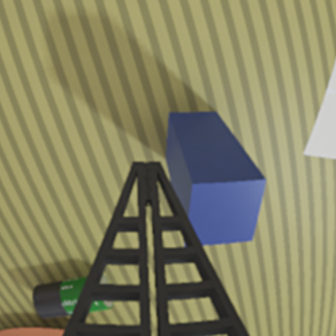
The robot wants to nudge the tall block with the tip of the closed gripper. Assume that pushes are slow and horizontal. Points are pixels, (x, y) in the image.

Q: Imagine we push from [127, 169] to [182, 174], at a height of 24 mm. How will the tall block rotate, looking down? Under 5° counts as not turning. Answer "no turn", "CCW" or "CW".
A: CCW
